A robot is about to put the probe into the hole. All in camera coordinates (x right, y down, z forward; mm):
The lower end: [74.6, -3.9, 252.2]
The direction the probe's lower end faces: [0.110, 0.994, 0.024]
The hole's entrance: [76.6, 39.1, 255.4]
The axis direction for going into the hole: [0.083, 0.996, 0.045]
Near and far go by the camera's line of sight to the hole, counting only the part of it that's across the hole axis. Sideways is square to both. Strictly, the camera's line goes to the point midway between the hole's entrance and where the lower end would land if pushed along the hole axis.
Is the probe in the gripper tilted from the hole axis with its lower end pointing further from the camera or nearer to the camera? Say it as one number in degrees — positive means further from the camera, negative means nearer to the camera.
-0.7

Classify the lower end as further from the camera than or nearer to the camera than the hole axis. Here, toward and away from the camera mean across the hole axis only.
nearer

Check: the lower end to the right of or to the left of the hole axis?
right

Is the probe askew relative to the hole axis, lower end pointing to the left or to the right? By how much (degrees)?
1.8° right
